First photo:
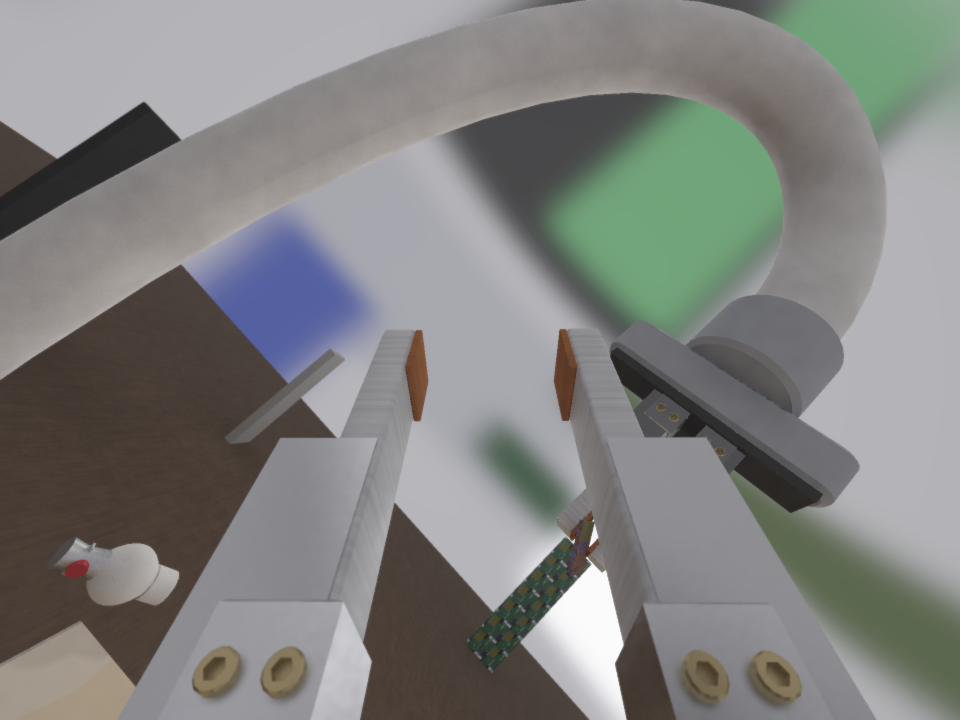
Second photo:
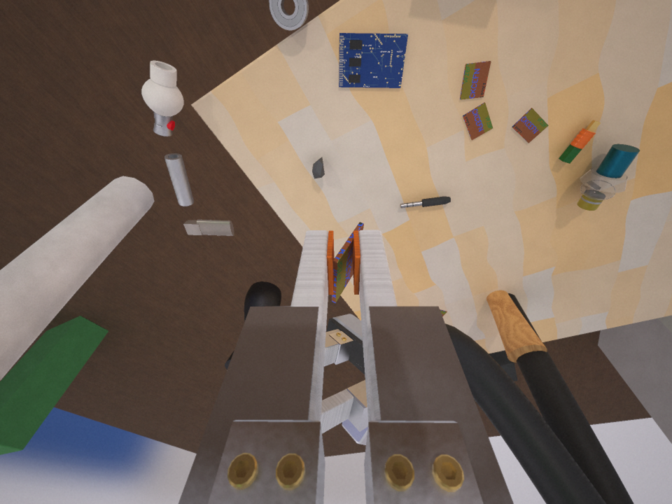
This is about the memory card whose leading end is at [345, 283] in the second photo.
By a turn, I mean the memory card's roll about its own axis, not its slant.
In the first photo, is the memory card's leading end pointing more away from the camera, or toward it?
toward
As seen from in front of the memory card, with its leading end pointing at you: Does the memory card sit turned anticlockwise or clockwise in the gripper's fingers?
anticlockwise
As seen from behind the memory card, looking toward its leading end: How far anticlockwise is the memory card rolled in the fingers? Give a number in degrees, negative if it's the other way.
-27.8
